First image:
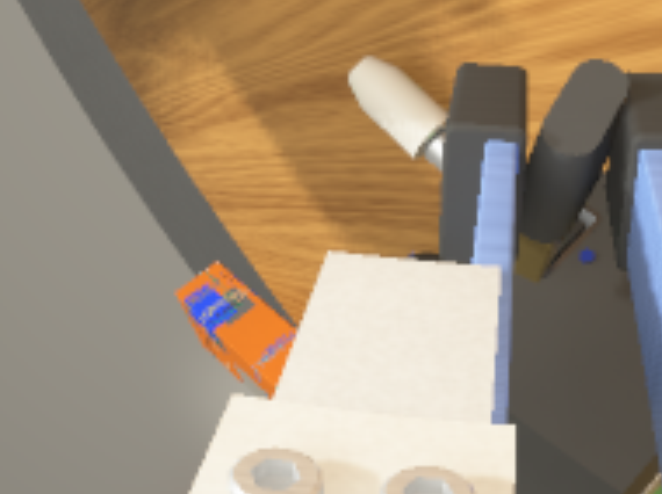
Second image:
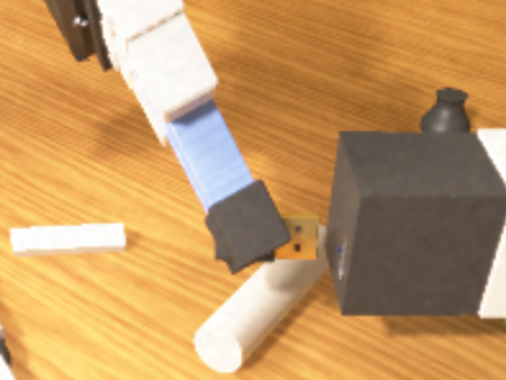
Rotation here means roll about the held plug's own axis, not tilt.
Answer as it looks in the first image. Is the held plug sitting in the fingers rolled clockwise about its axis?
yes
